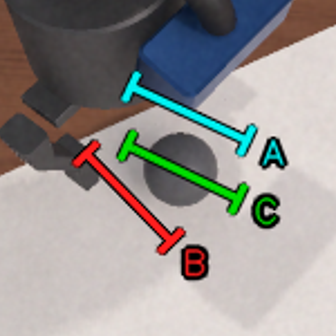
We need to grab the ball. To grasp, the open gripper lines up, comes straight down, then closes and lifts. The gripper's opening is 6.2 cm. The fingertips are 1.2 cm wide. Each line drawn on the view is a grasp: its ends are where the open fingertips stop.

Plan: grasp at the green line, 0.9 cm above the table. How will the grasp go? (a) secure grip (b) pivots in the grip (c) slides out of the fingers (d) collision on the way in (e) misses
a
